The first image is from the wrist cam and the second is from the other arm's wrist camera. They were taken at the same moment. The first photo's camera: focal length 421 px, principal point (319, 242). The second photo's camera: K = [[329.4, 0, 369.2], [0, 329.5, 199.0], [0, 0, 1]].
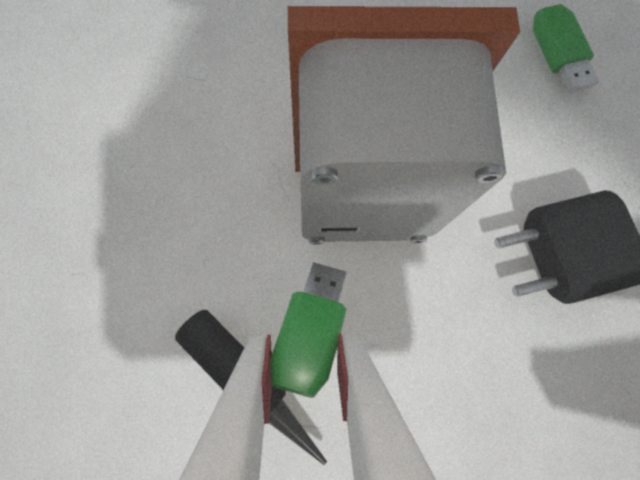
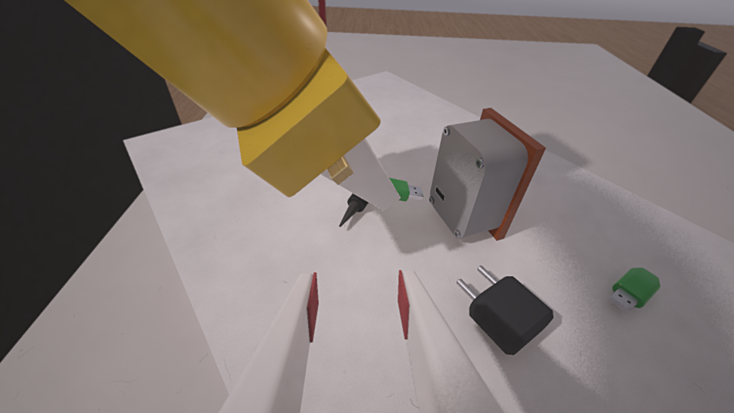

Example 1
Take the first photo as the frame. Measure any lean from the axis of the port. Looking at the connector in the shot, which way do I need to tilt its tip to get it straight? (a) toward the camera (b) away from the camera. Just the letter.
a

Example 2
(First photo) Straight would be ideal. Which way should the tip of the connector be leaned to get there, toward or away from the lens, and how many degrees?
Toward the lens, 16°

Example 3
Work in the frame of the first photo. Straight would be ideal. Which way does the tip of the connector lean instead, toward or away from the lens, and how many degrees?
Away from the lens, 16°

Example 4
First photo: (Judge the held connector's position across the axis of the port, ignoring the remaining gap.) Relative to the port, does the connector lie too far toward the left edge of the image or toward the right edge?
It lies too far toward the left edge.

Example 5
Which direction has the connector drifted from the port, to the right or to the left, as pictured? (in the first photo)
It has drifted to the left.

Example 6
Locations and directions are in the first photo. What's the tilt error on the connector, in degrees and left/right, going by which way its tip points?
16° right

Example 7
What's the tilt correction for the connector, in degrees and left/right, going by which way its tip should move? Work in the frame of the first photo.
16° left

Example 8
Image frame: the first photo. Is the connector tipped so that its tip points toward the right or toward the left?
Its tip points toward the right.
